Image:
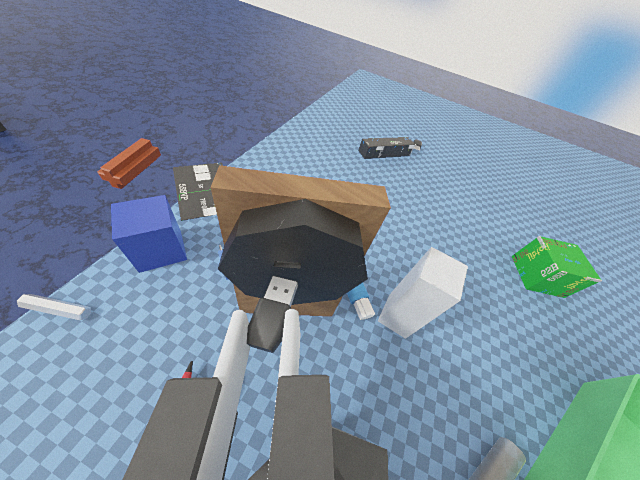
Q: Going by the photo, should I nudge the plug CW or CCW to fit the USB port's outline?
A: Nudge it 9° CW.
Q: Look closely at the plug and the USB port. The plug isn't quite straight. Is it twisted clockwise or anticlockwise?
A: anticlockwise
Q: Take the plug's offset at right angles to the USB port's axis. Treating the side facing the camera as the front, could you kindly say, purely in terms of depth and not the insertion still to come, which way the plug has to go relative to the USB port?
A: Toward the front
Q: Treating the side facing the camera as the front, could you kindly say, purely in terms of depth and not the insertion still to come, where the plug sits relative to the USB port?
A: Behind it
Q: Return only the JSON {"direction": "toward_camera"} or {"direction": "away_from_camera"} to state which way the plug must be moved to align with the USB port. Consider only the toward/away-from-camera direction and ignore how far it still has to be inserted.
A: {"direction": "toward_camera"}
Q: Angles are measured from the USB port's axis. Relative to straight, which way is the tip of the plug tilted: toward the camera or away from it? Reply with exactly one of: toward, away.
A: toward
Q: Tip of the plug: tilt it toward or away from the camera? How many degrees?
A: Away, 6°
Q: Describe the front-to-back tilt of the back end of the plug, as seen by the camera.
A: Leaning away from the camera
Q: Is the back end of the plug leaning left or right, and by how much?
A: Left, 15°
